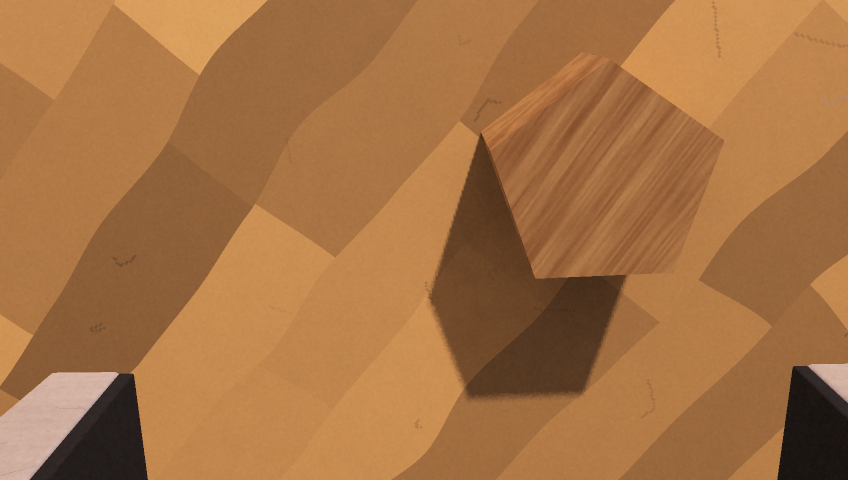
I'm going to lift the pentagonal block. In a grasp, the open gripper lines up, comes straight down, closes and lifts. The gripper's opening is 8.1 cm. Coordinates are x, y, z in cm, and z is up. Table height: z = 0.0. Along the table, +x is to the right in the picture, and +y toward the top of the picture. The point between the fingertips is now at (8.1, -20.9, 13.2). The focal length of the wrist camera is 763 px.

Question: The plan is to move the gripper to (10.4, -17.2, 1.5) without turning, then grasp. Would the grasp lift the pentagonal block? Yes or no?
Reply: No

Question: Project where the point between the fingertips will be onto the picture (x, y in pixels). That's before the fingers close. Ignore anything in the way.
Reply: (532, 71)

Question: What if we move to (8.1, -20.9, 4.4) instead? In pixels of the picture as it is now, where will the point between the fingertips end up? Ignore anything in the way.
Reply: (444, 239)

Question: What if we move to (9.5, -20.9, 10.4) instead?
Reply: (542, 346)
